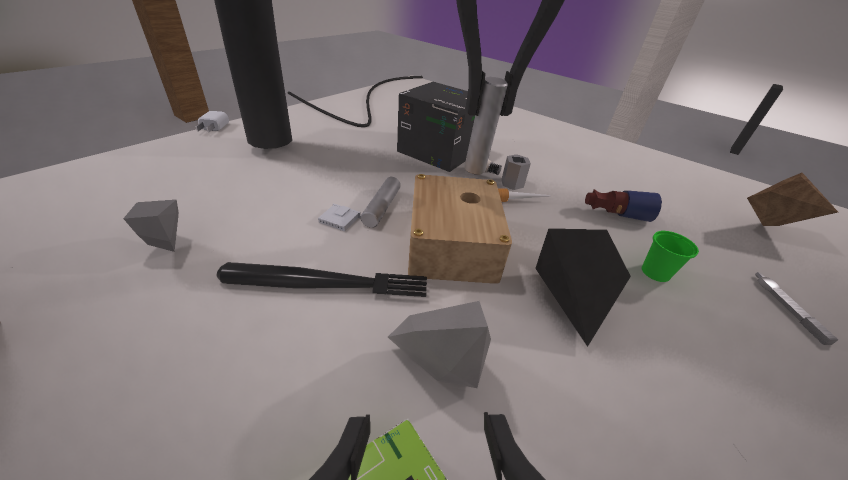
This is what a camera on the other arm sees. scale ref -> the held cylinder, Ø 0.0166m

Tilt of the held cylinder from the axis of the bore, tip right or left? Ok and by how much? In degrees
Left, 2°
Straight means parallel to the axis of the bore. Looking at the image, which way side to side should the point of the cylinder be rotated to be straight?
Right
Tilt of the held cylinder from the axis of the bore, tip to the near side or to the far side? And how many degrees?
Far side, 2°
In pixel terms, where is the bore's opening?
[470, 197]
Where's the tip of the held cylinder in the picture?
[474, 169]
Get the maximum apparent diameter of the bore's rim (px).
21 px
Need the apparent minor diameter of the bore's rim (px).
11 px
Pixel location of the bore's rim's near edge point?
[469, 203]
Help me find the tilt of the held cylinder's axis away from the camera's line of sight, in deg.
61°
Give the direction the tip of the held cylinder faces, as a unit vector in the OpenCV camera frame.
[-0.11, 0.74, 0.66]
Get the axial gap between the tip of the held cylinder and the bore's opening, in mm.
24.9 mm
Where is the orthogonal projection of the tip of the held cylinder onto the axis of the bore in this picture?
[475, 170]
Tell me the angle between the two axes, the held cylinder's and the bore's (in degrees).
3°
